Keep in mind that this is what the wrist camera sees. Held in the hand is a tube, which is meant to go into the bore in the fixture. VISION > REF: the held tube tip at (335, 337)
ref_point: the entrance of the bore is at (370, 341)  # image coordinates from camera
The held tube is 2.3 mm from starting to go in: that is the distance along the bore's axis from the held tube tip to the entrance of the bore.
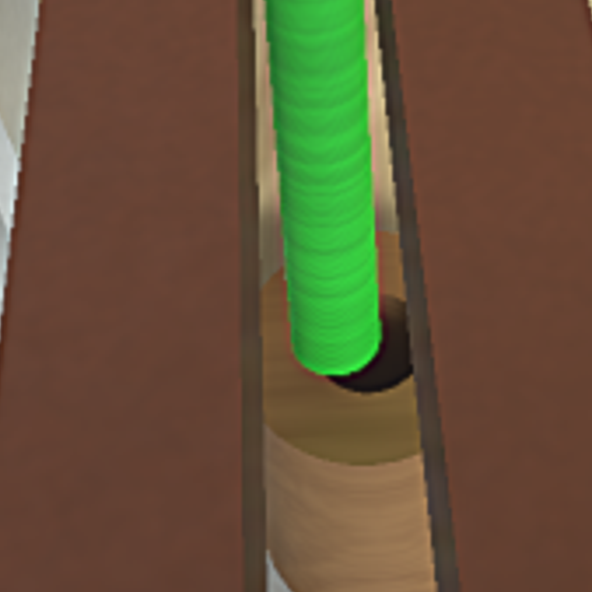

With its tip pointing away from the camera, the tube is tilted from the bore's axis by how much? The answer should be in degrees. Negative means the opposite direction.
-5
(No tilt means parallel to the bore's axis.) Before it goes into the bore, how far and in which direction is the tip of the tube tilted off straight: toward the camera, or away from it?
5° toward the camera
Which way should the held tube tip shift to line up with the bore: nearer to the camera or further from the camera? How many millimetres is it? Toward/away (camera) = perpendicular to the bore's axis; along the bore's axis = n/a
0.9 mm further
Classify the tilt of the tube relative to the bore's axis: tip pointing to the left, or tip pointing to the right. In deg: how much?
1° left
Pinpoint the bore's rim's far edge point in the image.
(365, 293)
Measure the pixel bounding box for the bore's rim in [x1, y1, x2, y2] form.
[314, 292, 426, 393]
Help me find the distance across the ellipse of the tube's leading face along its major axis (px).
89
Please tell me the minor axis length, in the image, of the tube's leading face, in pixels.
73
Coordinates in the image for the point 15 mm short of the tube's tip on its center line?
(325, 182)
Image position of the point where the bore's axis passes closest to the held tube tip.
(368, 322)
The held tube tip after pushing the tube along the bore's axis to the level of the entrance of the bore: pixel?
(337, 357)
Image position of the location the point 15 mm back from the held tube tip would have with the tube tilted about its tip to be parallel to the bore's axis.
(322, 197)
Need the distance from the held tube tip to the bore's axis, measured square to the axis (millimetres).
2.6
